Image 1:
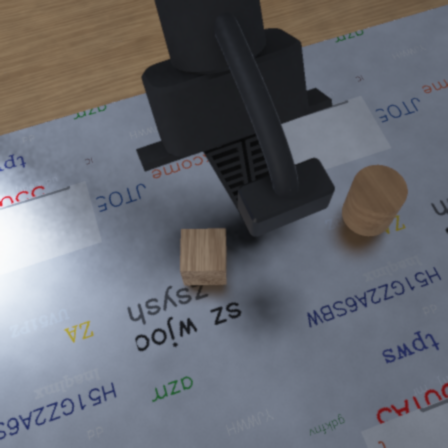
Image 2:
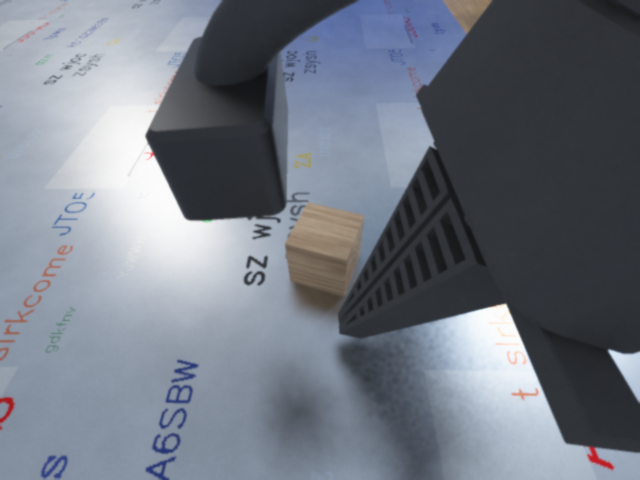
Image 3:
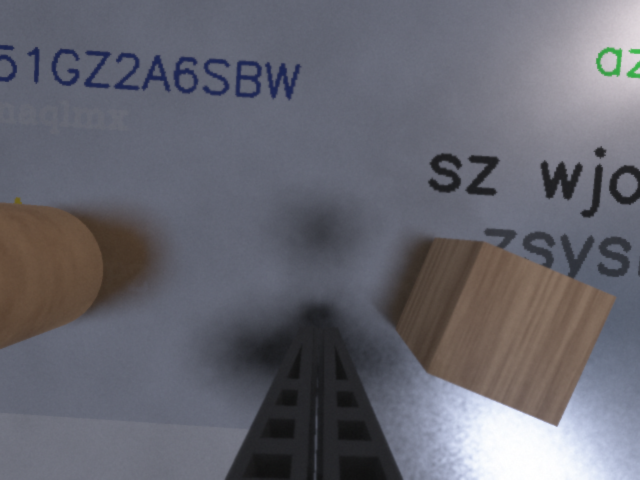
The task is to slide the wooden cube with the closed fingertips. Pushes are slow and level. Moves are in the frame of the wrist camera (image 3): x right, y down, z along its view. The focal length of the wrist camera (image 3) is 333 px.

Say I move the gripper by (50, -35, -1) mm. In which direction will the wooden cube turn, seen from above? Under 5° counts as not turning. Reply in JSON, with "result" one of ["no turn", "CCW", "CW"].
{"result": "CW"}
